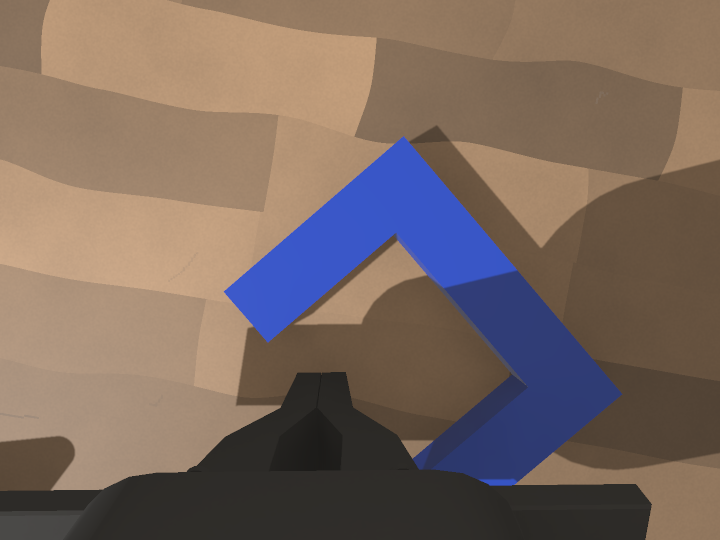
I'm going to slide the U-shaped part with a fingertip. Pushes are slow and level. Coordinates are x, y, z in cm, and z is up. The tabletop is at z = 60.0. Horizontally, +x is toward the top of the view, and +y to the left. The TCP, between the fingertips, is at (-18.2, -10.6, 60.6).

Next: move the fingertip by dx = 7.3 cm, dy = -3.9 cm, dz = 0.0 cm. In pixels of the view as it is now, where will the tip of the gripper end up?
(469, 132)

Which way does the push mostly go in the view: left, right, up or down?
up

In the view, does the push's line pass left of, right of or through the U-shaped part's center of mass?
Left of it

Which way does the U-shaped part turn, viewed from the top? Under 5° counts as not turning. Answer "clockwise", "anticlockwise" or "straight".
clockwise
